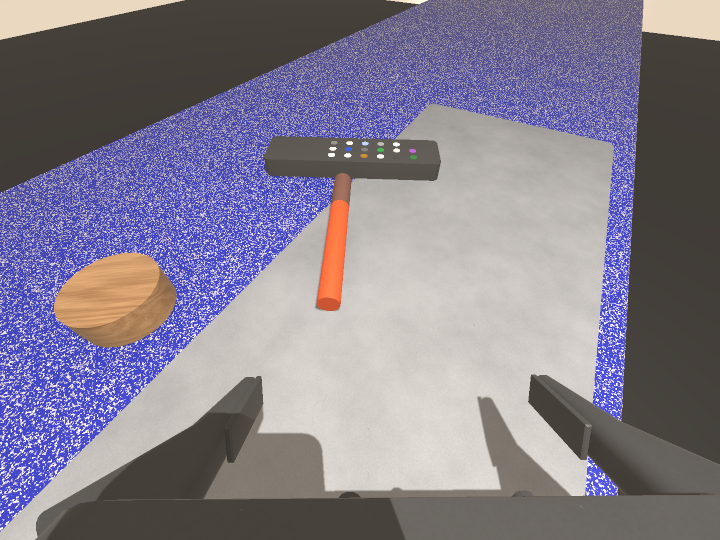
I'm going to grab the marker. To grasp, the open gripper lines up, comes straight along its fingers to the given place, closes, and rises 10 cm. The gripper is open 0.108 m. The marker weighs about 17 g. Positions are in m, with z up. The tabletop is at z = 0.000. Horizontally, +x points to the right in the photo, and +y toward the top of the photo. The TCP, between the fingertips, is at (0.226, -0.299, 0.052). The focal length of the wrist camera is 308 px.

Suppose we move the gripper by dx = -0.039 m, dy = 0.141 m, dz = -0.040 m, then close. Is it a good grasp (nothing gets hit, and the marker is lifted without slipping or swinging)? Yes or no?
Yes

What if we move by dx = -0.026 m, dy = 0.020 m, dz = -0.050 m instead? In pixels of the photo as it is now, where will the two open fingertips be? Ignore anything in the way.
(245, 384) and (434, 383)

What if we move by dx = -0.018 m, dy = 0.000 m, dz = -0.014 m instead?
(229, 400) and (475, 398)

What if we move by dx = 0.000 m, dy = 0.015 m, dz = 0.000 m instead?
(269, 353) and (516, 352)

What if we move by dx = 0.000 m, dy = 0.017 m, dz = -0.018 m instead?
(279, 365) and (500, 364)
